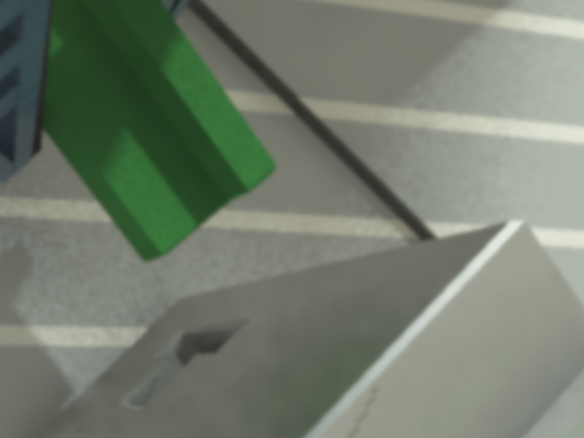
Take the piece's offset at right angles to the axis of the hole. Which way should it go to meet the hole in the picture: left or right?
Left
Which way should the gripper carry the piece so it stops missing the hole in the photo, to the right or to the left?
It should carry it to the left.
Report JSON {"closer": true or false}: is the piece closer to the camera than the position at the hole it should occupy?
{"closer": true}
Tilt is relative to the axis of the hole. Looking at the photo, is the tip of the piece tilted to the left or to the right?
To the left.
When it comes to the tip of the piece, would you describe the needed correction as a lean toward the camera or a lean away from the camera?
Away
